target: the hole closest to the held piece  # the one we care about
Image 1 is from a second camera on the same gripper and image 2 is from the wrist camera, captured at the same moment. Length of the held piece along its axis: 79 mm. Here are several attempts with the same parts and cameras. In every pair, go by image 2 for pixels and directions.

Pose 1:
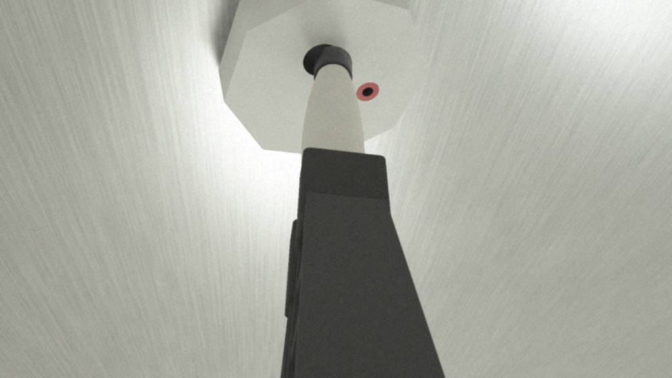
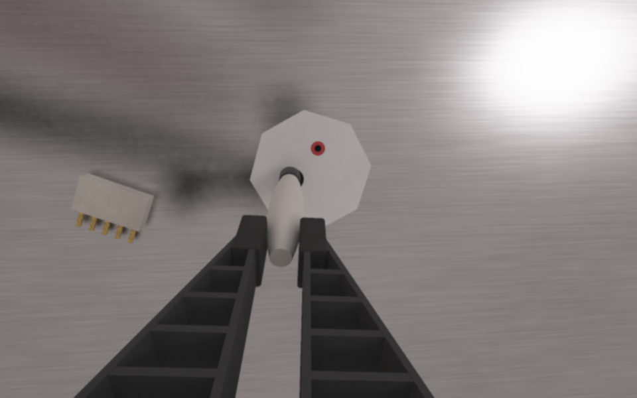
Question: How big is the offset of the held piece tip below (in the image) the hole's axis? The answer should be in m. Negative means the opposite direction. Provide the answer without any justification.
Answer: -0.003
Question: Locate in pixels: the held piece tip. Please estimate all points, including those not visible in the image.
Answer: (290, 175)
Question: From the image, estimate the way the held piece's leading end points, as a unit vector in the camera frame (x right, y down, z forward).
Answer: [-0.02, -0.47, 0.88]
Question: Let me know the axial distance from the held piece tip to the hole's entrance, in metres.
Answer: 0.003

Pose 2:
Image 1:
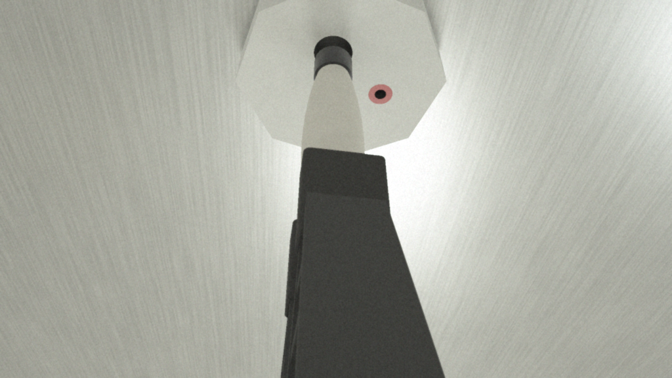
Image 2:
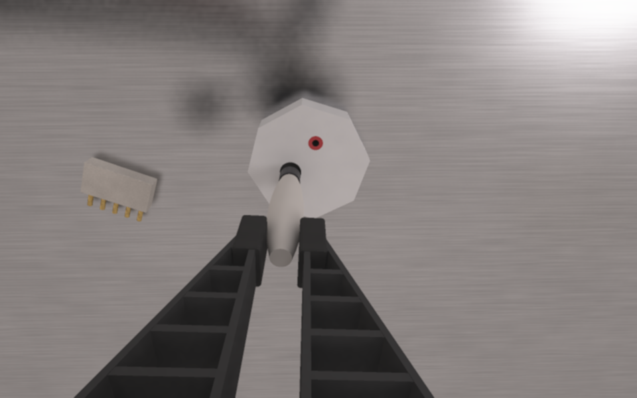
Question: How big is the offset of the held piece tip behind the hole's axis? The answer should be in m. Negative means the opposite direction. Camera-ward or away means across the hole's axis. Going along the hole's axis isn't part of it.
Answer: 0.000
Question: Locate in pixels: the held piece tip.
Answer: (290, 175)
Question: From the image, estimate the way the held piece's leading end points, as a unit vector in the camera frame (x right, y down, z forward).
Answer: [-0.02, -0.47, 0.88]
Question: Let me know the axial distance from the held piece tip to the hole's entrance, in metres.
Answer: 0.005
